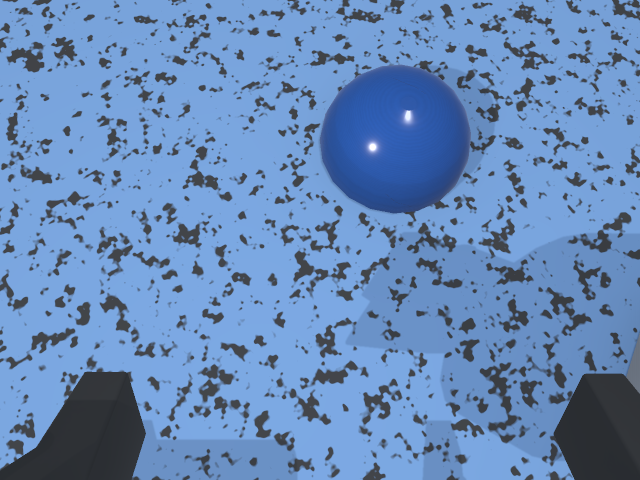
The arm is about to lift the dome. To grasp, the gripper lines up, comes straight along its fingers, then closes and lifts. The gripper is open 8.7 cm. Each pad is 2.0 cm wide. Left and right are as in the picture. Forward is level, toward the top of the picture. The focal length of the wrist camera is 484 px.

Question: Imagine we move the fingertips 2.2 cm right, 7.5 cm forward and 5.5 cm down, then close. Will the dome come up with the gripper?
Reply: No.

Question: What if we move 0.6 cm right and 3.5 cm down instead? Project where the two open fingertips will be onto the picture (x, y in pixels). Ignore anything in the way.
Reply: (202, 396) and (521, 397)

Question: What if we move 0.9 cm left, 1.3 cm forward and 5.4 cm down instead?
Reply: (169, 349) and (444, 350)

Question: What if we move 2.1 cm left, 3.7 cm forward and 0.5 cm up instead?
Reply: (45, 220) and (459, 225)

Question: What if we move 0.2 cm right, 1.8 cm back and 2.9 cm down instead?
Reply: (176, 475) and (523, 474)

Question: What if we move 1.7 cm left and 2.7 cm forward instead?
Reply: (70, 271) and (474, 275)

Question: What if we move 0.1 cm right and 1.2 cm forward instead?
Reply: (147, 345) and (563, 347)
